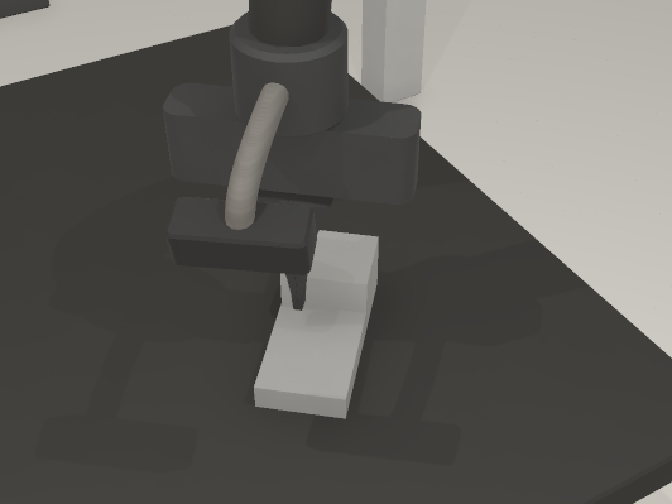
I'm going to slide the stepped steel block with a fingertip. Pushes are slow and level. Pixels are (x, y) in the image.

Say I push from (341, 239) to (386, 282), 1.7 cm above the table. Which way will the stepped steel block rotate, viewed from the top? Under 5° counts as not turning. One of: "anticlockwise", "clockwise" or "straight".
clockwise
